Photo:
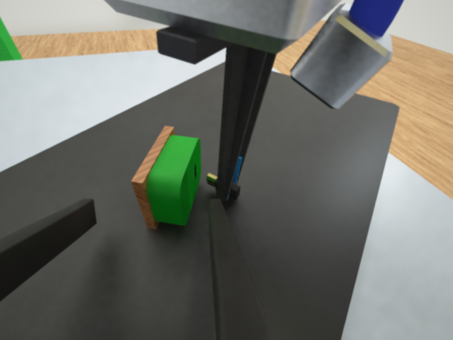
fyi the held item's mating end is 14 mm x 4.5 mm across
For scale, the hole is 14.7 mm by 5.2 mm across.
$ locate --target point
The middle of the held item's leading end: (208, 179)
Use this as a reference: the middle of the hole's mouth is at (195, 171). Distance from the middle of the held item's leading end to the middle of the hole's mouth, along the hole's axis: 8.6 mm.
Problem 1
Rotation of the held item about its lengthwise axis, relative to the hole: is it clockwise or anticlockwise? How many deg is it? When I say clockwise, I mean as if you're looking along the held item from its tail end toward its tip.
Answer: Hard to tell from this view: somewhere between 12° anticlockwise and 41° anticlockwise. A closer look or another angle would help.

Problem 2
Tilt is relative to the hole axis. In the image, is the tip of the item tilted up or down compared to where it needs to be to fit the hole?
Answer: up

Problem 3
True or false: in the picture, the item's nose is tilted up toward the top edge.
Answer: True

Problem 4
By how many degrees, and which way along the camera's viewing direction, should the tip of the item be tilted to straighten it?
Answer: 11° toward the camera

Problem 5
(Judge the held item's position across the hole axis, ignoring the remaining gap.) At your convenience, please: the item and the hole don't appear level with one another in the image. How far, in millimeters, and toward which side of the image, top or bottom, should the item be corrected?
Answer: Toward the top, 4.3 mm

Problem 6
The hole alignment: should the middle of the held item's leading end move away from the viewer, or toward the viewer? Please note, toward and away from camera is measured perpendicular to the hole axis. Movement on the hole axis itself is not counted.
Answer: toward
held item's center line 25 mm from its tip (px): (234, 191)
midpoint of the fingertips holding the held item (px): (226, 192)
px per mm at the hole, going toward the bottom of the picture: 1.3
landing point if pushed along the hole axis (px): (198, 177)
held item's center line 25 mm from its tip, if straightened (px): (237, 183)
